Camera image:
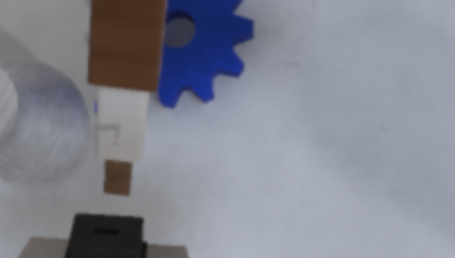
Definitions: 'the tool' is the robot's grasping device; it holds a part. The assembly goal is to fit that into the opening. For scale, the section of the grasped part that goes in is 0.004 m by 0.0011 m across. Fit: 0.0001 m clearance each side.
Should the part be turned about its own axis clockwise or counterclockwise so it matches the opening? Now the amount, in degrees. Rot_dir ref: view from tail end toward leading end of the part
Counterclockwise, 1.5 degrees

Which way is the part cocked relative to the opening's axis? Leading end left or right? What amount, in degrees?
Left, 3.2 degrees

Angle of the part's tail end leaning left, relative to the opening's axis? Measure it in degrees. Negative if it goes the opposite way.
-3.2

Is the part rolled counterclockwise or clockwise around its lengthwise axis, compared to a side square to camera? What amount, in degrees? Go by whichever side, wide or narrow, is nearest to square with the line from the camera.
Clockwise, 4.6 degrees

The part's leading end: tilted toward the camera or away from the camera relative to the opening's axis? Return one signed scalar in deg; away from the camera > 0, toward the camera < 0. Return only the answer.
4.2

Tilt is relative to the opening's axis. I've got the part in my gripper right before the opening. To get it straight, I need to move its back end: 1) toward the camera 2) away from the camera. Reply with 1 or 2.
2
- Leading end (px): (116, 192)
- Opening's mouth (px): (106, 230)
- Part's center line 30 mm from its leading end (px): (129, 7)
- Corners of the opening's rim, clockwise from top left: (93, 227), (120, 228), (119, 234), (92, 232)
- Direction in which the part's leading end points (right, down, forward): [-0.09, 0.72, 0.69]
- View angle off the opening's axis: 47.2 degrees
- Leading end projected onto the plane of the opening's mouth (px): (117, 229)
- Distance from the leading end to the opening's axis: 1.7 mm
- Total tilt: 5.3 degrees
